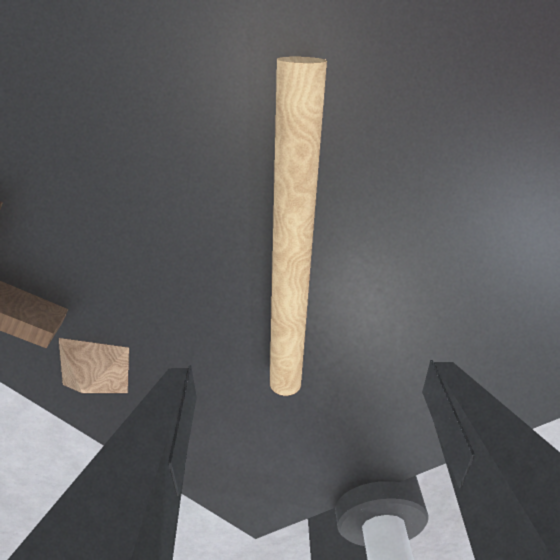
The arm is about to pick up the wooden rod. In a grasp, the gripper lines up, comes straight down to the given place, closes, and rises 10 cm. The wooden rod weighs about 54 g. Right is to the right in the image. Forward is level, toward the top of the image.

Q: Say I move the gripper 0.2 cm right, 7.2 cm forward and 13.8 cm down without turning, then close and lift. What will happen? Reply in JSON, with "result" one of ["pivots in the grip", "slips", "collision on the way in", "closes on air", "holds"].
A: {"result": "holds"}

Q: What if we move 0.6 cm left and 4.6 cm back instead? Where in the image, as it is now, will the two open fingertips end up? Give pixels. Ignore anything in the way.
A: (192, 474) and (384, 468)

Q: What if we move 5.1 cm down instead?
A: (213, 281) and (385, 278)

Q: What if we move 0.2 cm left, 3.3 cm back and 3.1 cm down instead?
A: (208, 379) and (379, 375)

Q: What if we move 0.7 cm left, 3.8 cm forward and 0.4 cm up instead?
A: (141, 281) and (430, 275)
